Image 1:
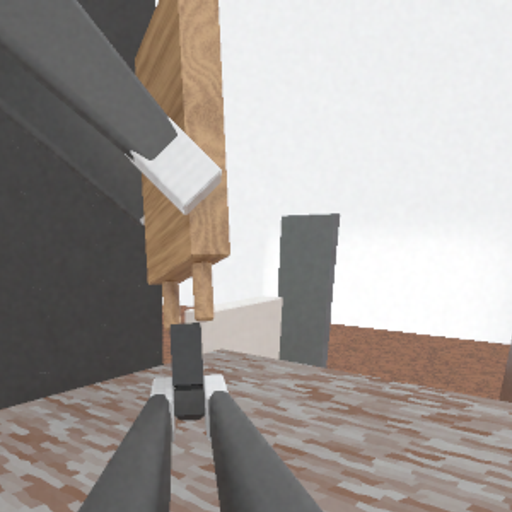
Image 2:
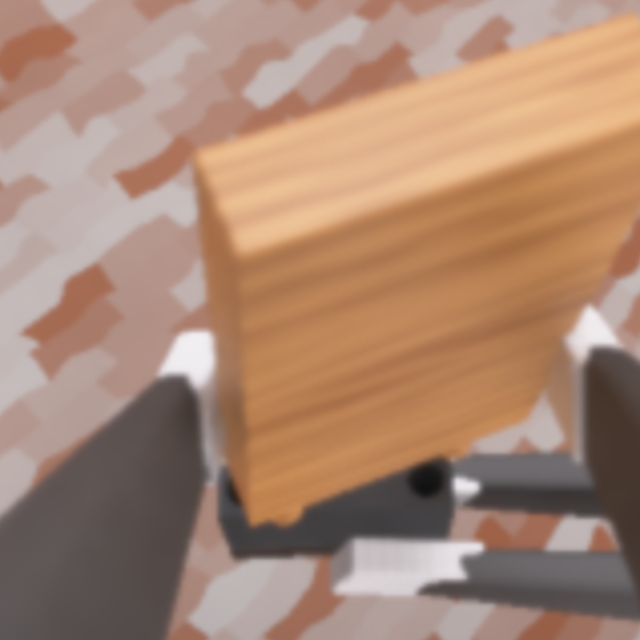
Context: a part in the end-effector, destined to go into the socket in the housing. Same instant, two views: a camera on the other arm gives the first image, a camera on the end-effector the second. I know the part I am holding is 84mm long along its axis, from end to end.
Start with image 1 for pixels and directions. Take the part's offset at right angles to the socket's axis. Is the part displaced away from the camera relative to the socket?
No

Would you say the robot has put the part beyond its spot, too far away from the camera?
No

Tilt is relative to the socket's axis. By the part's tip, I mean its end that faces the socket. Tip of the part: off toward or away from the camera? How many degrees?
Away, 4°

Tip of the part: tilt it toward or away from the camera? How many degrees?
Toward, 4°

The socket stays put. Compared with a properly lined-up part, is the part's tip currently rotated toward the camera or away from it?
The tip is rotated 4° away from the camera.
